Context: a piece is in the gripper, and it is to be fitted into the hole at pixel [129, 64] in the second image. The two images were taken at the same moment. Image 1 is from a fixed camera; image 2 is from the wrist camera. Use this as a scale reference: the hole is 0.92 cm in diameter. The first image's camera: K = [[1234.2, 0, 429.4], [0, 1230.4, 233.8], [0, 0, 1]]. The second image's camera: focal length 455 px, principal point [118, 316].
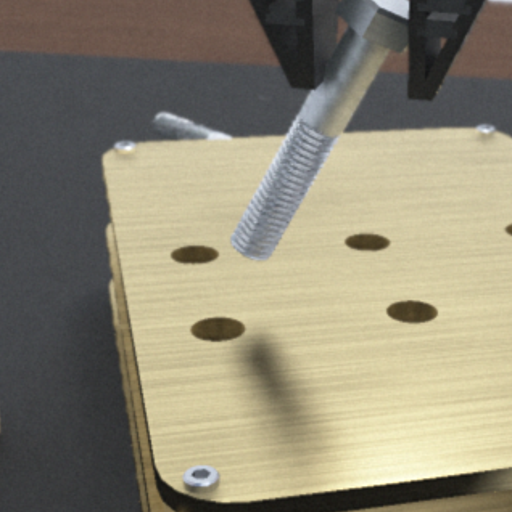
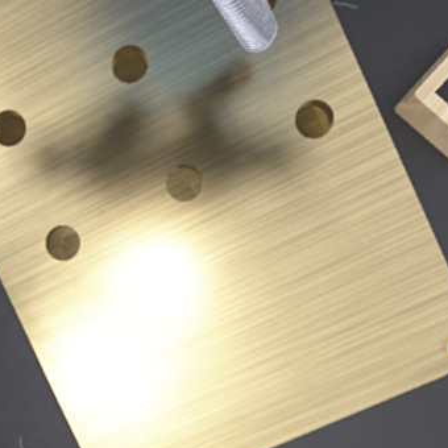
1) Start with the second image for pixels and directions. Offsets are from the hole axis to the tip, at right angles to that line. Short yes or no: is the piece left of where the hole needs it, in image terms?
No
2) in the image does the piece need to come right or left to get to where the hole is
left
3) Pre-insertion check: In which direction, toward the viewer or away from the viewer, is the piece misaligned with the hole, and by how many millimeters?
Away from the viewer, 4.9 mm
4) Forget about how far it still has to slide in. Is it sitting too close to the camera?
No
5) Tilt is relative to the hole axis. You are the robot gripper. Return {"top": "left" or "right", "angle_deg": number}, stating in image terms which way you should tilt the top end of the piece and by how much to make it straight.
{"top": "right", "angle_deg": 27}
